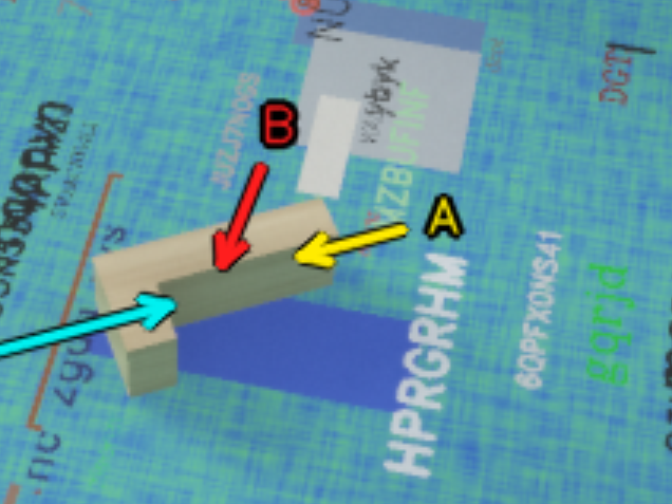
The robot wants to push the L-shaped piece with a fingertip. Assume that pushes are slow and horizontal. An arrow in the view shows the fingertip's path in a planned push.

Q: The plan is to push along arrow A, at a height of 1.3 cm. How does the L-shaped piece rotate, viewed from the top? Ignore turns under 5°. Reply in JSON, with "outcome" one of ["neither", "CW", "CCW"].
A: {"outcome": "neither"}
